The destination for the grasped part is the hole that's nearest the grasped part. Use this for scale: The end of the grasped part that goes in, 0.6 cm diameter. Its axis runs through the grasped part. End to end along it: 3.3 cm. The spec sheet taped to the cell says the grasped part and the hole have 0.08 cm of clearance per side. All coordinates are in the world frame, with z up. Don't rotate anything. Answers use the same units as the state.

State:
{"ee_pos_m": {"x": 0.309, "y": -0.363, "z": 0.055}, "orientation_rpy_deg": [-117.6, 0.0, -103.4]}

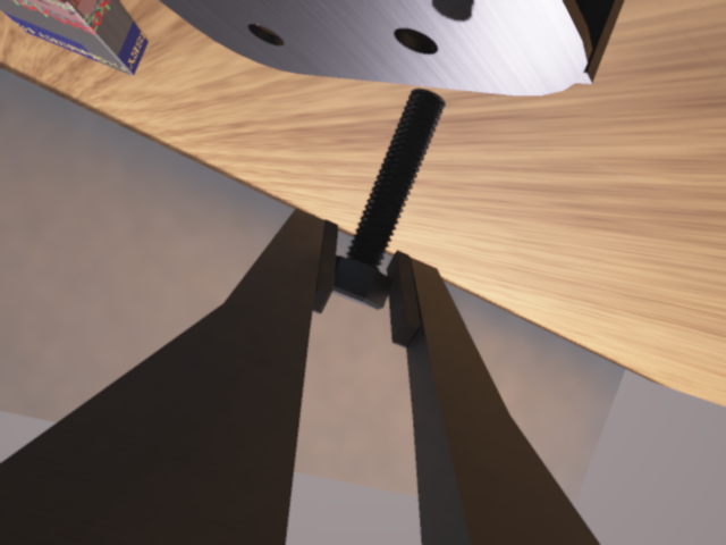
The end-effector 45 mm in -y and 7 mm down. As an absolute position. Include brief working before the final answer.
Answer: Now at {"x": 0.309, "y": -0.363, "z": 0.055}
Move by {"x": 0.000, "y": -0.045, "z": -0.007}
x: 0.309 + 0.000 = 0.309
y: -0.363 - 0.045 = -0.408
z: 0.055 - 0.007 = 0.048
=> {"x": 0.309, "y": -0.408, "z": 0.048}
